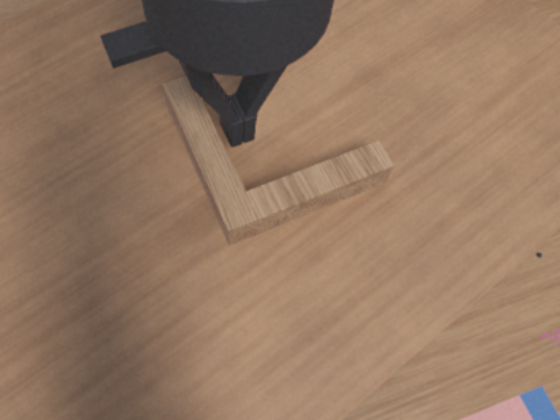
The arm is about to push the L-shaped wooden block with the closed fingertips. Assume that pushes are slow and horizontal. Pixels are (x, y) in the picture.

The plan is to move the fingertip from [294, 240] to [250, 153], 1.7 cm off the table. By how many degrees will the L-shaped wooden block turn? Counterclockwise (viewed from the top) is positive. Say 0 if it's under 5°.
0
